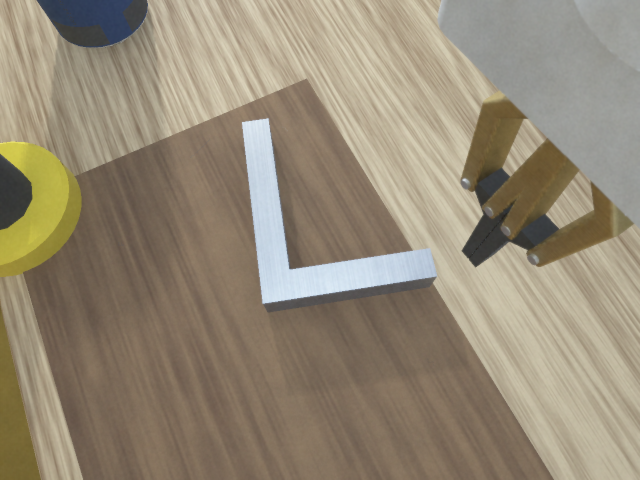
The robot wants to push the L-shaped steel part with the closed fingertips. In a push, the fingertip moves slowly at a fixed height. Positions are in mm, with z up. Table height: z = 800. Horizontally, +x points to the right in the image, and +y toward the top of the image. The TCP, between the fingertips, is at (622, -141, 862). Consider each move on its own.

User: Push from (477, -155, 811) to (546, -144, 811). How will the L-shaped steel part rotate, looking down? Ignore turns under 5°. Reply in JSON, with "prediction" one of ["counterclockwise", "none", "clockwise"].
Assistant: {"prediction": "counterclockwise"}

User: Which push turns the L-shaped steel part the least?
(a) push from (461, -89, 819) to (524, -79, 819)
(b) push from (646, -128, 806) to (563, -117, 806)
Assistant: (b)

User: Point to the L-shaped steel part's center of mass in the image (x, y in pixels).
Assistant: (304, 237)

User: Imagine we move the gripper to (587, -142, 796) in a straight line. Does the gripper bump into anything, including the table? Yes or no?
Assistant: Yes

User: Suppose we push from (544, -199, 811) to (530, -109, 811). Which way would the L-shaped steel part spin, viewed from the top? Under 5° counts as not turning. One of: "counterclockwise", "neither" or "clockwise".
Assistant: neither

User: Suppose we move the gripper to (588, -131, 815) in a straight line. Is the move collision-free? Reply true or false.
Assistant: false
